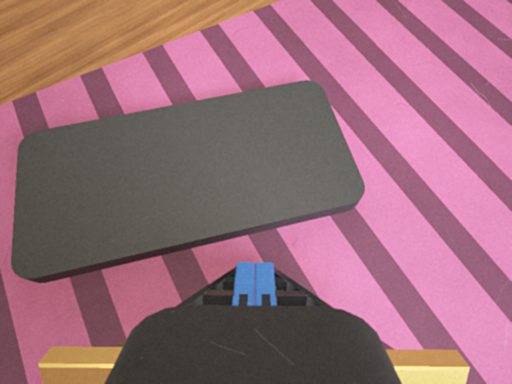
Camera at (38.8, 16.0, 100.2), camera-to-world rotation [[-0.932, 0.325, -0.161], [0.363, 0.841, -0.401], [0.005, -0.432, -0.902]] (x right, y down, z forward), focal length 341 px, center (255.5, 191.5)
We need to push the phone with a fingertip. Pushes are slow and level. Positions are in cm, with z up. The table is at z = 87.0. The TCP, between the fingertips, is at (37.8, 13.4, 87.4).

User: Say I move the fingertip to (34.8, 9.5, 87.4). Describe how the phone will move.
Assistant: It slides, and turns counterclockwise by about 25° (seen from above).

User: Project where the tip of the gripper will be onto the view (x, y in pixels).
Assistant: (285, 163)

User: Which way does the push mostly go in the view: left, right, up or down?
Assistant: up

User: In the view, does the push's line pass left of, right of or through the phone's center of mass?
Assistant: Right of it
